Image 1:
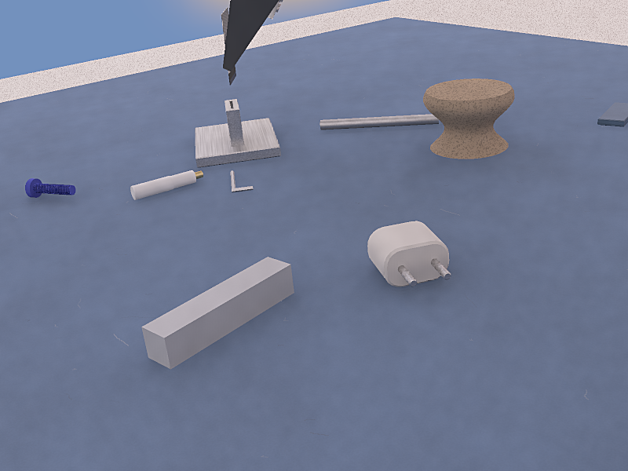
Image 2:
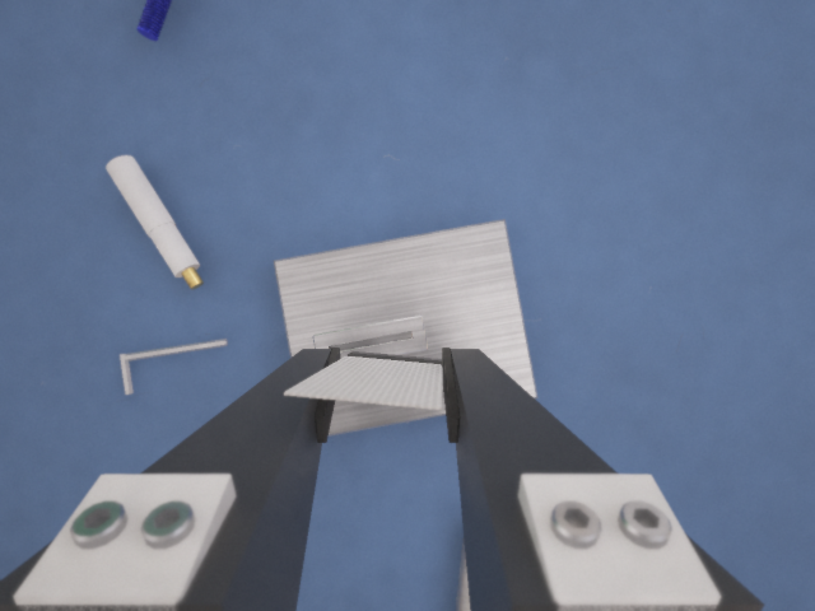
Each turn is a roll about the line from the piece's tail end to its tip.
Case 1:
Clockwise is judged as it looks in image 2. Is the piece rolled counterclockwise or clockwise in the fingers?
clockwise
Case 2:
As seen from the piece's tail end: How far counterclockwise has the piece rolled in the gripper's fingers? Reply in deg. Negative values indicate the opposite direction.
-5
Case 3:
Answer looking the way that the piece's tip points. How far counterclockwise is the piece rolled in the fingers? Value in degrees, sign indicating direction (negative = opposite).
-5
